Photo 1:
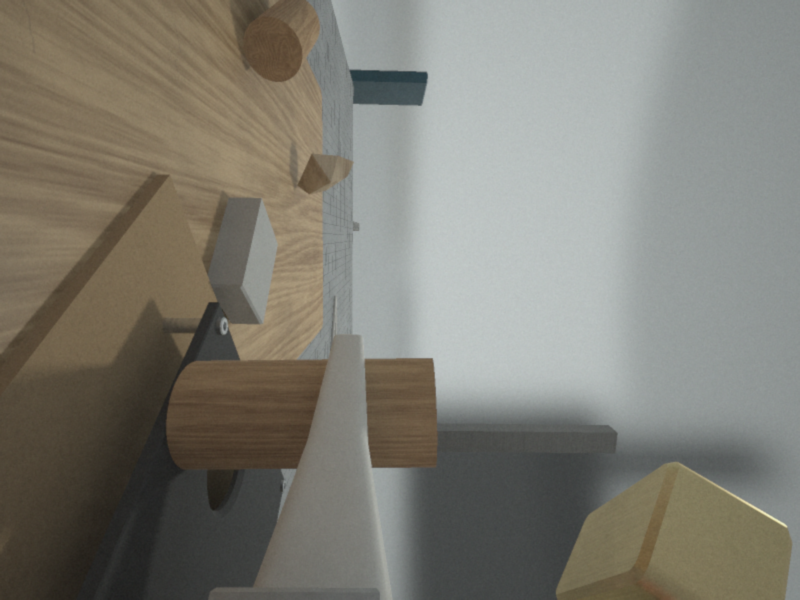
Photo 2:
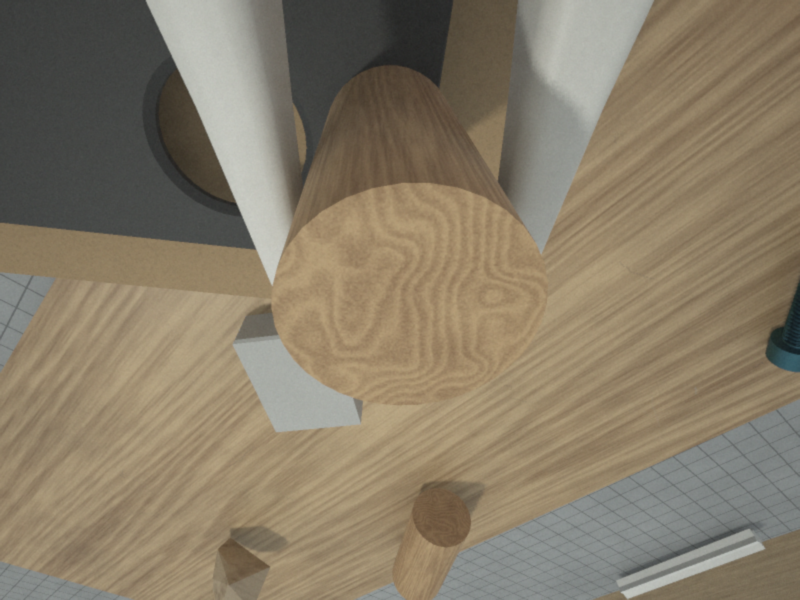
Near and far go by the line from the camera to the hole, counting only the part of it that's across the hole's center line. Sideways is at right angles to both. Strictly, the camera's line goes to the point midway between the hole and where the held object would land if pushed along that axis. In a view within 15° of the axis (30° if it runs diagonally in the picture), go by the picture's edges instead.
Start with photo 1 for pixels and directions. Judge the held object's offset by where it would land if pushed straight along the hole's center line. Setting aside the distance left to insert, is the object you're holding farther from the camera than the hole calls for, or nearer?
Nearer
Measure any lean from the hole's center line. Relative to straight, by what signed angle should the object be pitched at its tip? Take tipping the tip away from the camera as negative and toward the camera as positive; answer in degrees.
+2.7°
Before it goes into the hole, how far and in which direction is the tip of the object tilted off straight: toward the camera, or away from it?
2.7° away from the camera
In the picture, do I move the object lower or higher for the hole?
Move it lower in the picture.
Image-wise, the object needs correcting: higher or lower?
Lower
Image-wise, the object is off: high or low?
High
